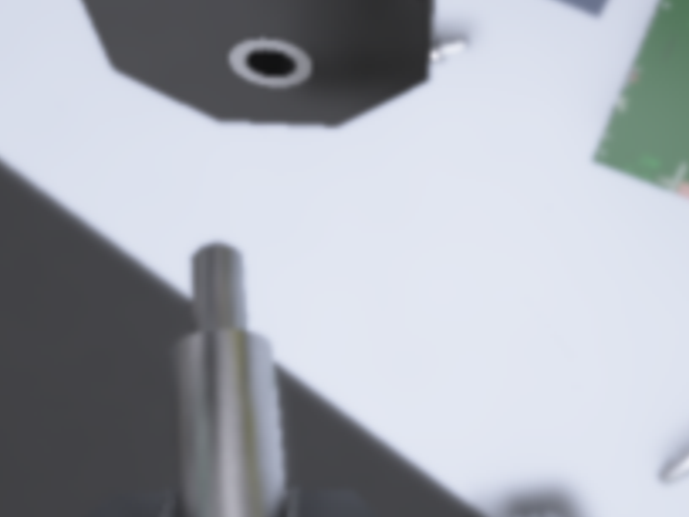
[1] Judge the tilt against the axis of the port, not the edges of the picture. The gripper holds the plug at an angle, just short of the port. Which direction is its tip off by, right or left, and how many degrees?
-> Left, 11 degrees

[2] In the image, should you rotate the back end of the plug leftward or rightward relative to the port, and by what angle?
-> Leftward, 11°

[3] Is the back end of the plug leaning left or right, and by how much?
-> Right, 11°

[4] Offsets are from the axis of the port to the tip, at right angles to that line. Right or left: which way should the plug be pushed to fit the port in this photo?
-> It should be pushed to the right.

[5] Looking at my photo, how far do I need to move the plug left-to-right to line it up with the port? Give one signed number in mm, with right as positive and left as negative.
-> +3 mm

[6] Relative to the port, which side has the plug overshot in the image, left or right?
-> Left

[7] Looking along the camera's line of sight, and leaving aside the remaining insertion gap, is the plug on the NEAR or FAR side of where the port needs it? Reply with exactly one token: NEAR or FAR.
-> FAR

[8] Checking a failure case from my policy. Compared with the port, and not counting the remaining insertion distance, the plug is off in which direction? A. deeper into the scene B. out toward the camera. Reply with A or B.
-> A

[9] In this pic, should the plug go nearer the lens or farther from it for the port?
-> Nearer

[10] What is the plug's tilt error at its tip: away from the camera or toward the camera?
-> The tip is off by 4° away from the camera.

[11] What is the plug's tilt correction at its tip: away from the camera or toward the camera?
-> The tip needs 4° toward the camera.
